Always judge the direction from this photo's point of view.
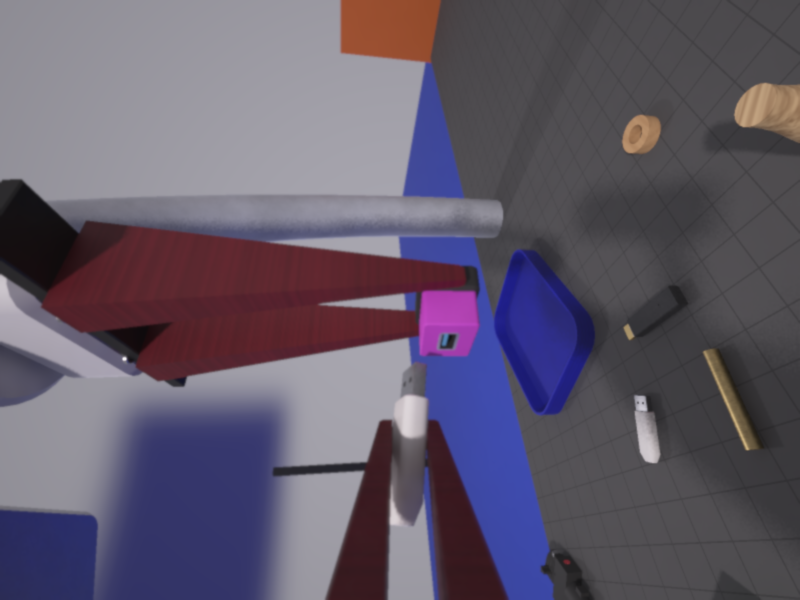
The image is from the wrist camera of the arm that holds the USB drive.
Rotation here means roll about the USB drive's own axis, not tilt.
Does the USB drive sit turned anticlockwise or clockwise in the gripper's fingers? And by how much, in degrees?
22° clockwise

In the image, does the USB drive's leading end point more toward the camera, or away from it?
away
